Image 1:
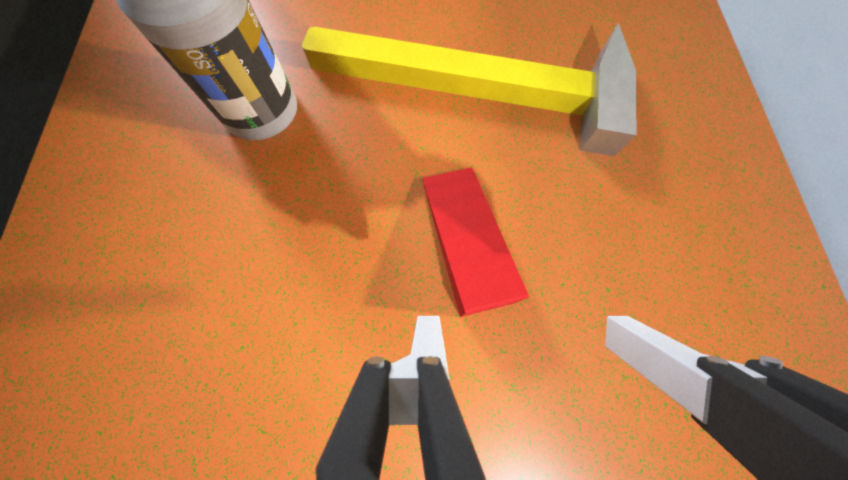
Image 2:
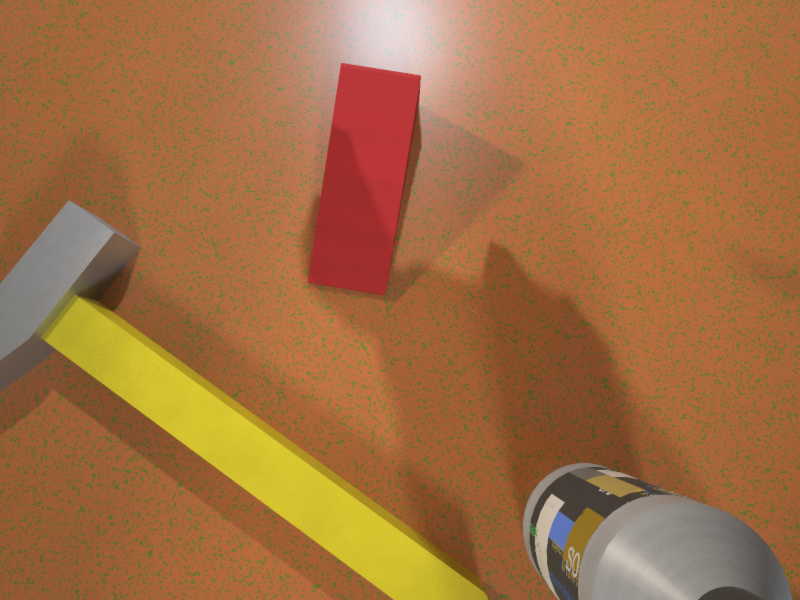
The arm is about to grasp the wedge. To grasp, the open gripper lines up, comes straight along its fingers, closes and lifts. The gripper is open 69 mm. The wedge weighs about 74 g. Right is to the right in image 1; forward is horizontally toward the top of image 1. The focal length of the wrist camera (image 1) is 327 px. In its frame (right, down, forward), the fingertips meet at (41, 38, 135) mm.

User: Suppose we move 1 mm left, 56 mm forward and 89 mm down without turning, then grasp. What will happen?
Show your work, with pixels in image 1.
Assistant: Open fingertips: (429, 256) and (524, 256)
Their height above the table: 13 mm
Way in: clear.
The fingers overlap it by 17 mm from their tips.
Width at the pads: 48 mm
Once gripped, the pads press on it about 15° from head-on.
Weight: about 74 g
Center of mass: (474, 252)
The pads can hold that.
Answer: It's held firmly, and lifts cleanly.
